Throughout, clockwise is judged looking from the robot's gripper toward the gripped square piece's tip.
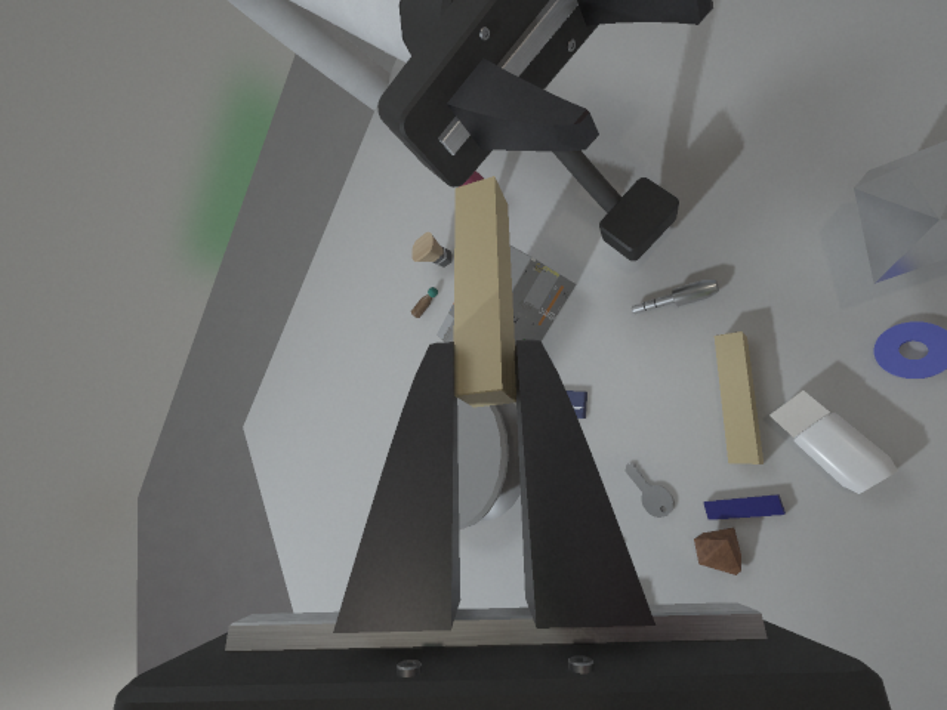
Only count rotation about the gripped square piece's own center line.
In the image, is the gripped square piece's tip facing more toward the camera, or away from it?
away
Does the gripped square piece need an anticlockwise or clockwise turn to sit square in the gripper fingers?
clockwise
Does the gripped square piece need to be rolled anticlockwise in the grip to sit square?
no
